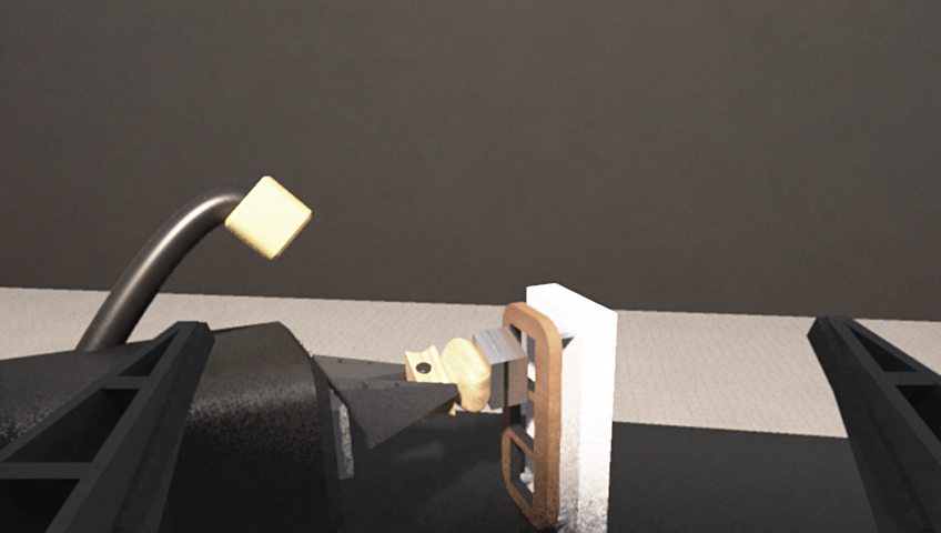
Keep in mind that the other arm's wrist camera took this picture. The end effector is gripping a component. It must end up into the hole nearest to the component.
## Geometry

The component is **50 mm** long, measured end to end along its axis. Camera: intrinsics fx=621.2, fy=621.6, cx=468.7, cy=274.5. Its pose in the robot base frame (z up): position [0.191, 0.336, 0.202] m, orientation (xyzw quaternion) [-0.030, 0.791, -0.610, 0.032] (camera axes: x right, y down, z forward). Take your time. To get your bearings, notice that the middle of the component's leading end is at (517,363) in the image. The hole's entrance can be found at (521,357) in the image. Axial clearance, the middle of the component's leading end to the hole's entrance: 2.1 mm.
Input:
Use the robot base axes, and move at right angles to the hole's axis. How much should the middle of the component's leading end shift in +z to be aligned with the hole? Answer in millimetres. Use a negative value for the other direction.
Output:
2.6
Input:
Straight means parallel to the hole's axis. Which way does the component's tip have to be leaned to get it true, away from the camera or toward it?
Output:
Away
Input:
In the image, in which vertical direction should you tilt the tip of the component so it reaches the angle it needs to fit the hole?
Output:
Down
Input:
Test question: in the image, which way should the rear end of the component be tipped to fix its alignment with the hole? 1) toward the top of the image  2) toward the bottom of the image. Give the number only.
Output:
1
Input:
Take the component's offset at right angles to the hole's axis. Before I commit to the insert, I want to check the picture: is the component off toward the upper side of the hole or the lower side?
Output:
It's off toward the lower side in the picture.
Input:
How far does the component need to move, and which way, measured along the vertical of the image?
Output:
2.4 mm toward the top
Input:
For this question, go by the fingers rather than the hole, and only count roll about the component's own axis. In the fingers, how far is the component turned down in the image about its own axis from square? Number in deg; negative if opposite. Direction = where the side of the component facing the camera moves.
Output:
24.5
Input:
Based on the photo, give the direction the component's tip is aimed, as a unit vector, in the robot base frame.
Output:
[-0.92, -0.37, 0.08]
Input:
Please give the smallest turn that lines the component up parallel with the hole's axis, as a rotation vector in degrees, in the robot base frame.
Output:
[2, -4, 5]
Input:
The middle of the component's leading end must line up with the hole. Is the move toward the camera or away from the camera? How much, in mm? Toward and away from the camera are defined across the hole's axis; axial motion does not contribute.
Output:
toward, 1.0 mm
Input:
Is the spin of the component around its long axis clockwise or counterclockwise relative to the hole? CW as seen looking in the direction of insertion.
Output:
clockwise
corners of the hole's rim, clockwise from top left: (510,322), (535,340), (534,393), (509,372)
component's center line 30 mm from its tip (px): (456,376)
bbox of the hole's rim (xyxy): [509, 322, 535, 393]
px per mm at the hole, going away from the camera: 0.9
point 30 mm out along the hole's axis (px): (461,367)
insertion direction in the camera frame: [0.93, -0.11, 0.36]
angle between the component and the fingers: 6.4°
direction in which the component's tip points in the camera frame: [0.95, -0.17, 0.26]
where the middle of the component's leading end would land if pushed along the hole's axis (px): (522,362)
